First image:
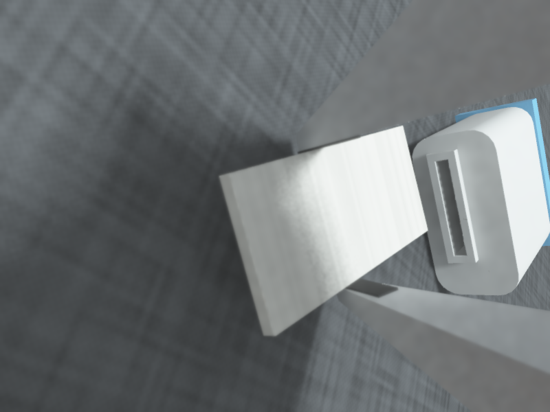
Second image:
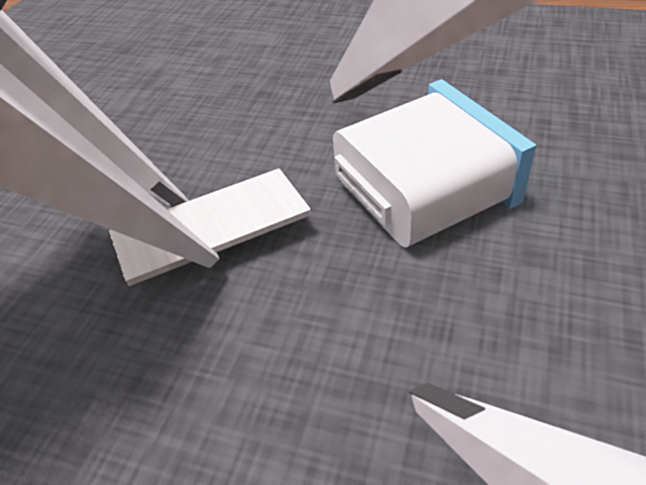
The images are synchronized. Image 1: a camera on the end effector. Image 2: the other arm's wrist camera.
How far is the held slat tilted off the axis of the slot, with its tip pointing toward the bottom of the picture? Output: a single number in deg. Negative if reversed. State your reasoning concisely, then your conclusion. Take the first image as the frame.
Tip at [411, 179]
50 mm back along its center line: [318, 223]
If it were straight, that would be at [321, 234]
The difference has a component of 10.7 px toward the top of the picture
At about 4.07 px/mm, that's 10.7 / 4.07 = 2.6 mm
Its tail end leans asin(2.6 / 50) = 3° that way, so its tip points toward the bottom of the picture
So: 3
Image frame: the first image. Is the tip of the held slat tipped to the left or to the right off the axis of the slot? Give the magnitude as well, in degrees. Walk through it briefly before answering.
Tip at [411, 179]
50 mm back along its center line: [318, 223]
If it were straight, that would be at [321, 234]
The difference has a component of 3.5 px to the left
At about 3.93 px/mm, that's 3.5 / 3.93 = 0.9 mm
Its tail end leans asin(0.9 / 50) = 1° that way, so its tip points to the right
So: 1° right
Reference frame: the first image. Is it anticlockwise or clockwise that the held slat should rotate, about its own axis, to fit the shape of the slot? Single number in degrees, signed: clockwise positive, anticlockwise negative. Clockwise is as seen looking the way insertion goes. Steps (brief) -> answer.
Across its tip, its midline runs from [398, 126] to [423, 230]
Matched to the slot, that would run from [401, 126] to [420, 230]
So it's rolled about 3° anticlockwise
So: 3
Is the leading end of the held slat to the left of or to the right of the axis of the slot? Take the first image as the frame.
Left
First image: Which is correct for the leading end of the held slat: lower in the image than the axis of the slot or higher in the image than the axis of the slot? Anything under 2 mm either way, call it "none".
Higher
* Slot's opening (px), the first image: [451, 209]
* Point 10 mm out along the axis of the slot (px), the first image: [440, 218]
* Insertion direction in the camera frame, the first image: [0.61, -0.30, 0.74]
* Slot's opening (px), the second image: [358, 190]
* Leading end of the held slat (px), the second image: [294, 190]
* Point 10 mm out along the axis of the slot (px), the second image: [337, 199]
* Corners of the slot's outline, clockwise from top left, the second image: [338, 165], [381, 209], [381, 217], [338, 172]
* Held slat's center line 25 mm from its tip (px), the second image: [238, 211]
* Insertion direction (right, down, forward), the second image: [0.87, -0.40, 0.29]
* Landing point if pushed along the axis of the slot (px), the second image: [339, 172]
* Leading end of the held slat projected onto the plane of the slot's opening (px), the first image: [437, 162]
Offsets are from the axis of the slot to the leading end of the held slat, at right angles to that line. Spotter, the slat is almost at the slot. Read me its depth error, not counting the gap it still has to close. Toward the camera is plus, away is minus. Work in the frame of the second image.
-12.5 mm
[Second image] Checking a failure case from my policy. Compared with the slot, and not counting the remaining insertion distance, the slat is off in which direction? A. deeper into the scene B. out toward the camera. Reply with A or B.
A
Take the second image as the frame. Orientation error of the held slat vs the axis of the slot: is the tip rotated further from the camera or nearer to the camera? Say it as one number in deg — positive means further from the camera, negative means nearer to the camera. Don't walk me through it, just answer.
-2
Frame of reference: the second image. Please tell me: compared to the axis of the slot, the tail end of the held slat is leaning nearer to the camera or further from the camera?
Further
